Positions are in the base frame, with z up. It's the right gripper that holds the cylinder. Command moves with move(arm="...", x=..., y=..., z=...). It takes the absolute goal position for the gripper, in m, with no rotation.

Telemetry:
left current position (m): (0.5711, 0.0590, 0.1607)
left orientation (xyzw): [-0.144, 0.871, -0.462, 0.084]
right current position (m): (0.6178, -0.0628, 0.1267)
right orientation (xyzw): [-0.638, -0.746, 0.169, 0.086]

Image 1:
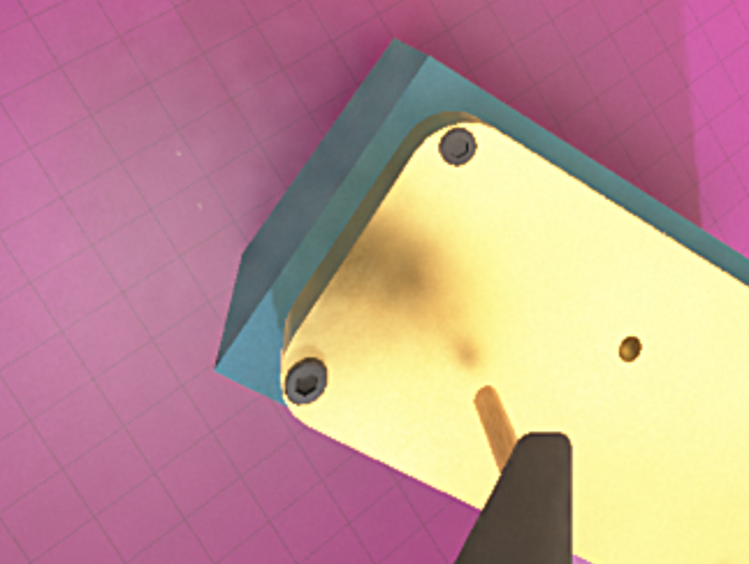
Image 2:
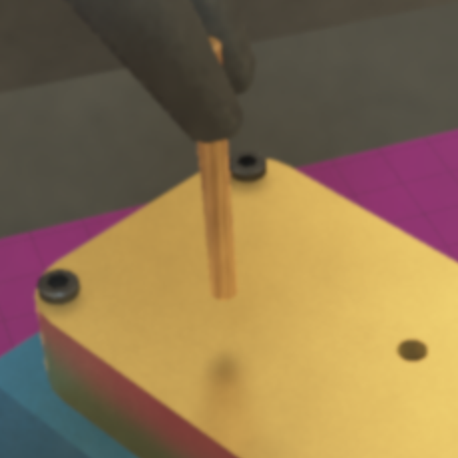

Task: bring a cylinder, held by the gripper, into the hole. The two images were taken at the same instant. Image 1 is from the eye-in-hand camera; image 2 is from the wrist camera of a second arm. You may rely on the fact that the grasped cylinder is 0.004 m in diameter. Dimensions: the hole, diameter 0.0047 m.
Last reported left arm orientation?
[-0.144, 0.871, -0.462, 0.084]
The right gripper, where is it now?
(0.6178, -0.0628, 0.1267)
